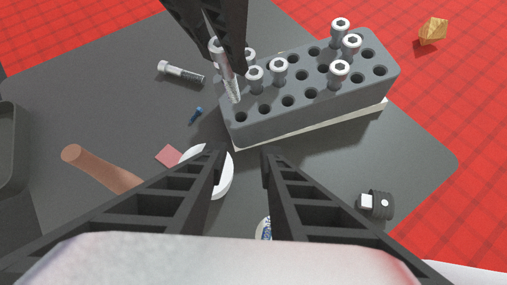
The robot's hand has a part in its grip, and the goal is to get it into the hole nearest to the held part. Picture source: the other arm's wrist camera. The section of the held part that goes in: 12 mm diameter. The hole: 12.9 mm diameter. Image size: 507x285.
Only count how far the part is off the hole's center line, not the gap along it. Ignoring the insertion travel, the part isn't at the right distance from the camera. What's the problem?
It's too far from the camera.
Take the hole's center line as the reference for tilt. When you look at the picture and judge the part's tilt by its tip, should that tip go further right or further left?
The tip should go further right.
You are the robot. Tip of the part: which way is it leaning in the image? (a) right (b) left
b
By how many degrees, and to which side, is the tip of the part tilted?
2° to the left
